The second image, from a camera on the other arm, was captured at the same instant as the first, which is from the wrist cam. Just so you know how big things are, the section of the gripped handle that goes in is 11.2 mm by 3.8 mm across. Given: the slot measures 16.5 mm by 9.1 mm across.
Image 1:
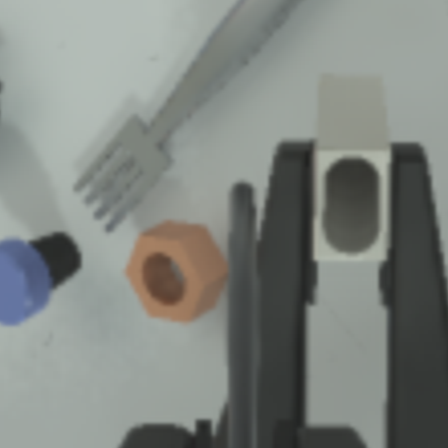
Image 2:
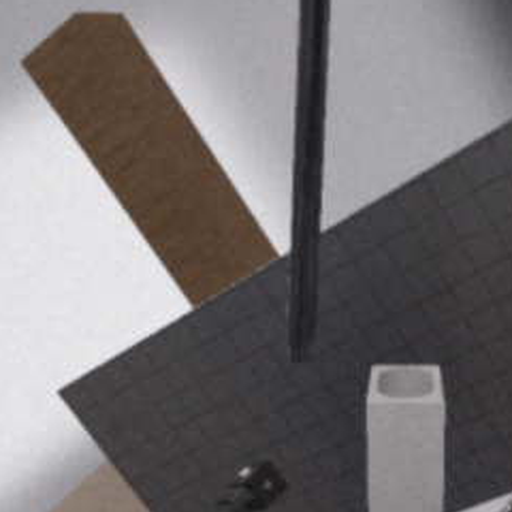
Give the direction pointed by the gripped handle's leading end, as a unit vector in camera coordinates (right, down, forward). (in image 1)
[0.03, -0.19, 0.98]

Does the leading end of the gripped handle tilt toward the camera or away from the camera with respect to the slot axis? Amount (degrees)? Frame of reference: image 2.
toward, 5.0°

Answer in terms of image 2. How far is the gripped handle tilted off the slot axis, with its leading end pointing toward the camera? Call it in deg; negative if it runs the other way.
5.0

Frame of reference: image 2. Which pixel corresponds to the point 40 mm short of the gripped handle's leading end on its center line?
[311, 100]

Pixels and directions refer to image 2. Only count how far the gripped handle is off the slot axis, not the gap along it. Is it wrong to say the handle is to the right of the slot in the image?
Yes

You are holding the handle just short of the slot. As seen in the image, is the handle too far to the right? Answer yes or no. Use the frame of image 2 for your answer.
No

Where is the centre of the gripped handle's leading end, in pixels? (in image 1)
[242, 209]

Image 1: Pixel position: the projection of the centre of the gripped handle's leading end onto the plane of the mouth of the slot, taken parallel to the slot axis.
[244, 200]

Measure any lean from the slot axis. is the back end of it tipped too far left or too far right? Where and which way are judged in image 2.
right

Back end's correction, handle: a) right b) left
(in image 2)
b

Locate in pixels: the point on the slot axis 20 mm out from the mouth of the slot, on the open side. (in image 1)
[352, 256]

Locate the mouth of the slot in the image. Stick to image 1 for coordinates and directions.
[351, 205]

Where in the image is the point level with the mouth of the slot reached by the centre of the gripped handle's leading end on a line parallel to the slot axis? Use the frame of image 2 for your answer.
[301, 380]

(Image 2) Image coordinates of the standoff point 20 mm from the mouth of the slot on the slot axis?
[405, 258]

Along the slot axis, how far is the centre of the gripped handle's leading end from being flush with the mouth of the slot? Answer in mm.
3.7 mm

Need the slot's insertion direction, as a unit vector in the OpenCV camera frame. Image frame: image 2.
[0.00, 0.96, 0.28]

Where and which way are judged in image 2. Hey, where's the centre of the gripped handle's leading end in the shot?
[300, 358]

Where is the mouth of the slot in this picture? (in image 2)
[405, 381]

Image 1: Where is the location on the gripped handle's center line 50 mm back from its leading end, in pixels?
[242, 323]

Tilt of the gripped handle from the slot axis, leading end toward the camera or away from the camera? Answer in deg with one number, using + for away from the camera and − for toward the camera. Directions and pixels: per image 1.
5.6
